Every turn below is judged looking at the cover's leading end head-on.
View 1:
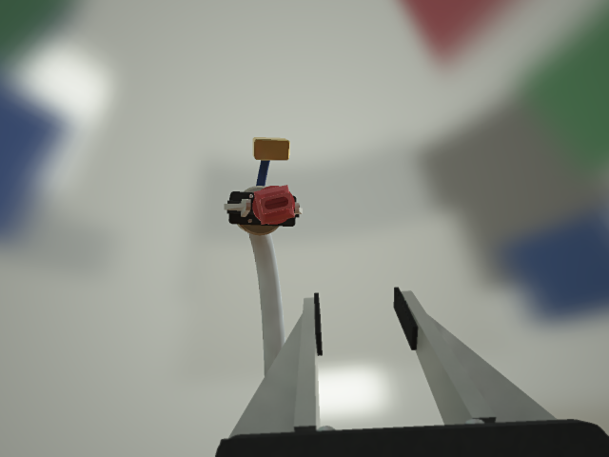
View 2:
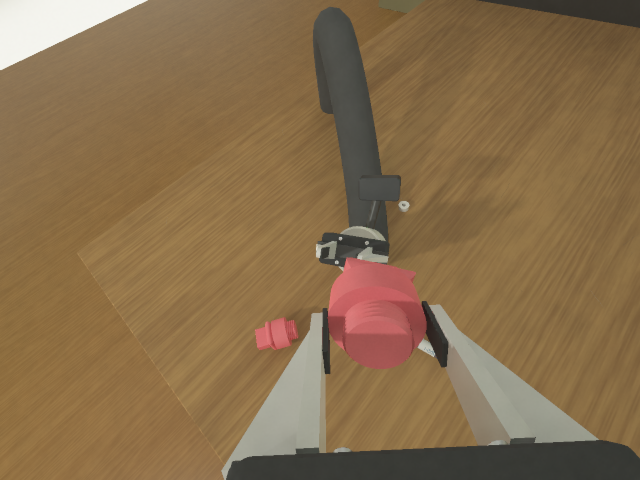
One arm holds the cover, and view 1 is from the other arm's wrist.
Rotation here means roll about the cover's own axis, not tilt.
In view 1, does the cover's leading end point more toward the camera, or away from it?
Toward
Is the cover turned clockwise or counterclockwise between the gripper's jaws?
Counterclockwise
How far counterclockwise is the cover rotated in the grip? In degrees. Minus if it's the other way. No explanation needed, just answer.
16
